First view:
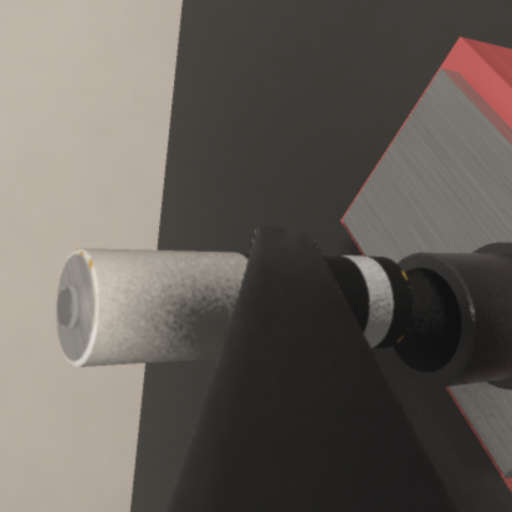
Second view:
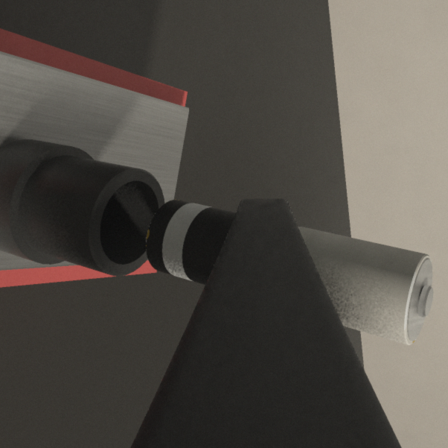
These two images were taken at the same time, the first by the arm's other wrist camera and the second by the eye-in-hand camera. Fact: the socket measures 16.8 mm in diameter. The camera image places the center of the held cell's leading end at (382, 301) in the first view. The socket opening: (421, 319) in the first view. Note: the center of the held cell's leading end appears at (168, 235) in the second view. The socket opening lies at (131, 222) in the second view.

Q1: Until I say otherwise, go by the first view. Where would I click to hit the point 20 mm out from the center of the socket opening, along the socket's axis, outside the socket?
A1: (323, 324)

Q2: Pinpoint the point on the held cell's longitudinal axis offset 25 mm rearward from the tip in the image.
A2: (247, 304)

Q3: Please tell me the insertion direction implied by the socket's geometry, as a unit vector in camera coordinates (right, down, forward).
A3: [0.83, 0.06, 0.55]

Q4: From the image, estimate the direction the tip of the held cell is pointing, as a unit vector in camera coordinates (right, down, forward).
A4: [0.83, 0.08, 0.55]

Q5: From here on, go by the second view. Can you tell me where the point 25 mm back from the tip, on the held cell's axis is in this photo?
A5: (280, 263)

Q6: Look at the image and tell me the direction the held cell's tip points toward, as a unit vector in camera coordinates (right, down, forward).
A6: [-0.86, -0.14, 0.48]

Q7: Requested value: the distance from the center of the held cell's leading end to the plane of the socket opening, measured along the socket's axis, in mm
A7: 7

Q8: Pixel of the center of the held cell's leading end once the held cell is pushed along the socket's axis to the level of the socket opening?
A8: (140, 228)

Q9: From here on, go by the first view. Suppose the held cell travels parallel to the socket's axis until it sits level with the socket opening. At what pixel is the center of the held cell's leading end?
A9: (415, 300)

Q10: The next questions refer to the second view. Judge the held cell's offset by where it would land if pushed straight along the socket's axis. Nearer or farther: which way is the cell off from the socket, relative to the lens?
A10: Farther

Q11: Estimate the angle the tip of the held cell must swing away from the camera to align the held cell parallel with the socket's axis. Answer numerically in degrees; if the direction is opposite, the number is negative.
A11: 0.8

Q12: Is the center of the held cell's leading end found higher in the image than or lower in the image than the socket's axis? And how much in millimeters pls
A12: 1 mm lower
